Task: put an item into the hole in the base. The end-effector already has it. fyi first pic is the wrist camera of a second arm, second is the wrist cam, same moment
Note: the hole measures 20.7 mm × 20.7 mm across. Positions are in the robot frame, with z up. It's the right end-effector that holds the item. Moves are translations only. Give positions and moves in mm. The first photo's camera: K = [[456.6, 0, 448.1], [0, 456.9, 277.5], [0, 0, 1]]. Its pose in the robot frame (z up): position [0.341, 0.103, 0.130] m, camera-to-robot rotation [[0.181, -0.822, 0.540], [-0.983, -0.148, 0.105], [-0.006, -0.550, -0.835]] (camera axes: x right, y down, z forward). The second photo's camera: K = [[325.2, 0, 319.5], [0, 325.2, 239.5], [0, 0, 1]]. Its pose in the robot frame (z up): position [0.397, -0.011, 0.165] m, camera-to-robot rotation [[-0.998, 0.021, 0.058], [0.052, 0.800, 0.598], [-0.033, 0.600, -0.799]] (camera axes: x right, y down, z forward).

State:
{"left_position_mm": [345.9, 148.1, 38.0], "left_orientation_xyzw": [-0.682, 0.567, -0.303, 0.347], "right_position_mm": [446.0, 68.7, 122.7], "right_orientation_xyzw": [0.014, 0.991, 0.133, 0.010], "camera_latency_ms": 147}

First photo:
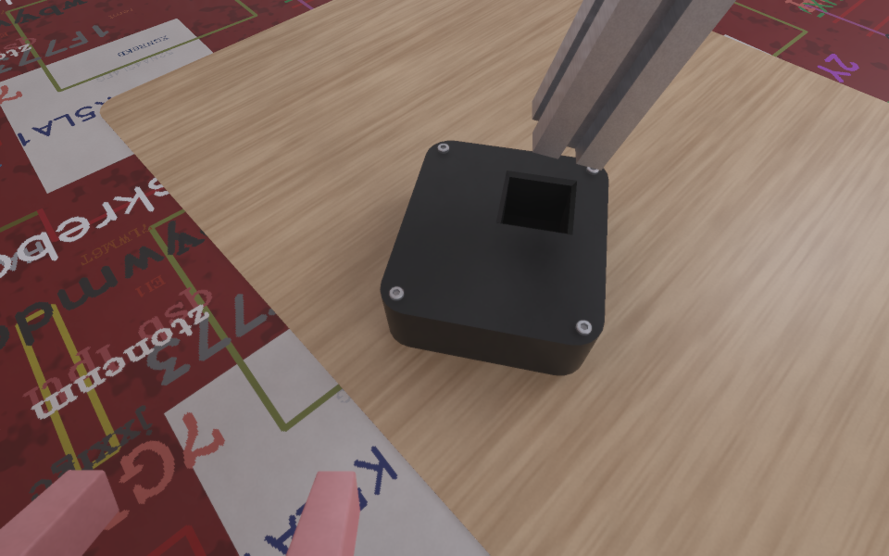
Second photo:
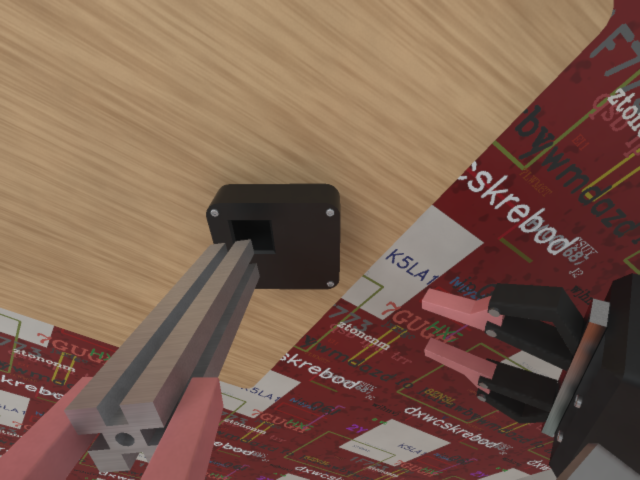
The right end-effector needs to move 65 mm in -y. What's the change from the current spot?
[0.0, -65.0, 0.0]

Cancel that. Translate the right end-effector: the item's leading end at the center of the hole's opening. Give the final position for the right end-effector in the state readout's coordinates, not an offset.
[443.1, 72.4, 98.6]

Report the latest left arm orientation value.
[-0.682, 0.567, -0.303, 0.347]
